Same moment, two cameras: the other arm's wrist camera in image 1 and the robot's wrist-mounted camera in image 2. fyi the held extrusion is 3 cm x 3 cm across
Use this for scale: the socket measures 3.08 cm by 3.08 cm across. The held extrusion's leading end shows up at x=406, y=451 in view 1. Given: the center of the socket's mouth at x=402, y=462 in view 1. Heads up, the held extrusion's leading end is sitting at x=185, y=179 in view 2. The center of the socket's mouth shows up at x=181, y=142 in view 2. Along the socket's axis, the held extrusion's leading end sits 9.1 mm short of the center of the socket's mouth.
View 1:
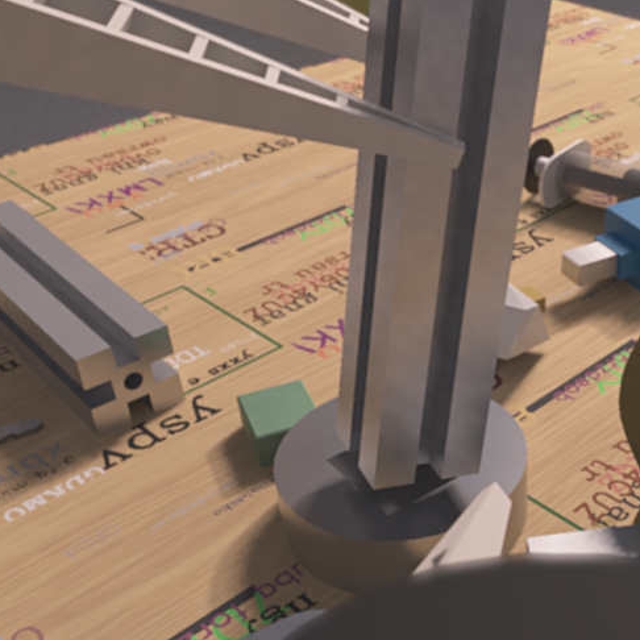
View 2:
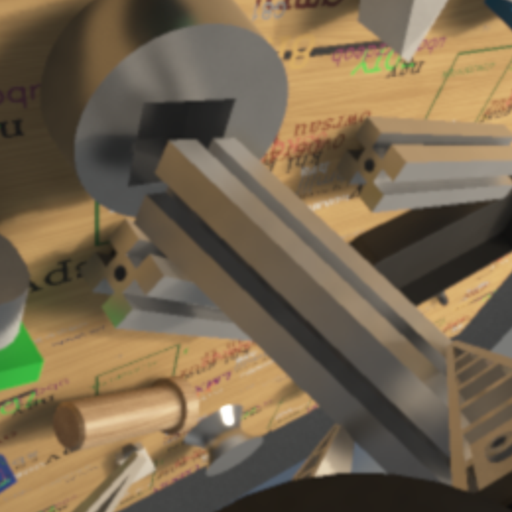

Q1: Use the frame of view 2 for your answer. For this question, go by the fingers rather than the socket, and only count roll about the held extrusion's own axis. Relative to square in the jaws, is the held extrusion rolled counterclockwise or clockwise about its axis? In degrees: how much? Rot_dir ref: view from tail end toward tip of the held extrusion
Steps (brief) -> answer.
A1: Across its tip, its midline runs from x=167, y=217 to x=204, y=139
Square in the fingers, that would run from x=156, y=216 to x=214, y=141
So it's rolled about 22° counterclockwise
Final answer: 22° counterclockwise

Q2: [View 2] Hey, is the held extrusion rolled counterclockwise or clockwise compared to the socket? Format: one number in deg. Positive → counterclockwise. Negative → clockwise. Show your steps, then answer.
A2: Across its tip, its midline runs from x=167, y=217 to x=204, y=139
Matched to the socket, that would run from x=176, y=214 to x=195, y=140
So it's rolled about 14° clockwise
Final answer: -14

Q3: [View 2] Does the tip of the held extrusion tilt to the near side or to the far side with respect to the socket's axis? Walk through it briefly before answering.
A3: If it were straight, the held extrusion would be seen about 53° from end-on
It's seen about 61° from end-on
Its tail end leans 61 - 53 = 8° to the far side, so its tip points to the near side
Final answer: near side

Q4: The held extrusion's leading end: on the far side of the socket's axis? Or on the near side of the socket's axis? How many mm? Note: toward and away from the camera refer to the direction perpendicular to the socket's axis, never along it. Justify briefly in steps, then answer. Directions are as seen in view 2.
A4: View 2: tip at x=185, y=179, socket at x=181, y=142
View 1: tip at x=406, y=451, socket at x=402, y=462
Let g be the gap along the axis, d the offset away from view 2's camera, and s the offset to the right in view 2
s ≈ -5.8 mm
In view 2 it looks 9.1 mm out along the axis: 0.77 g + 0.63 d + 0.01 s = 9.1
In view 1 it looks 1.4 mm across the axis (right is positive): 0.94 d + 0.33 s = 1.4
Solving: g = 9.0 mm, d = 3.5 mm
Final answer: 3.5 mm to the far side

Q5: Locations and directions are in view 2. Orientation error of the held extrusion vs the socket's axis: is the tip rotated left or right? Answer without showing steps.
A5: left

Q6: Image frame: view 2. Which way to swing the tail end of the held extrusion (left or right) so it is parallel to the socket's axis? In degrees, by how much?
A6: 10° left
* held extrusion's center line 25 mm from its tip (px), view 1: x=415, y=370
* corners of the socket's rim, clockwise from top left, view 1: x=325, y=459, x=414, y=416, x=479, y=465, x=388, y=515
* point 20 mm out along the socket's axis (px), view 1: x=396, y=406
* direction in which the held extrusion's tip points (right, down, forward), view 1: [-0.17, 0.88, 0.44]
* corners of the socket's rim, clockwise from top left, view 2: x=143, y=102, x=235, y=98, x=211, y=175, x=127, y=186
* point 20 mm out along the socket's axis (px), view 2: x=214, y=188
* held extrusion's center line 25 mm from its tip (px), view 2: x=240, y=233
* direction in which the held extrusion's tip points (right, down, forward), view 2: [-0.72, -0.69, 0.11]
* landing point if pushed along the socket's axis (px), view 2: x=170, y=159
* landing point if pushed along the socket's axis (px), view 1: x=408, y=477

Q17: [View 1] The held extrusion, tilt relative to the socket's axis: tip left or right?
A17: left

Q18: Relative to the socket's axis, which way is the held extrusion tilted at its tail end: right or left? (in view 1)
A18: right

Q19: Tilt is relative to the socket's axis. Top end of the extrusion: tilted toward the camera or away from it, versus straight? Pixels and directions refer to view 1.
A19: Away

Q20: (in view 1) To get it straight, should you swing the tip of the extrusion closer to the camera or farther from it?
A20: farther
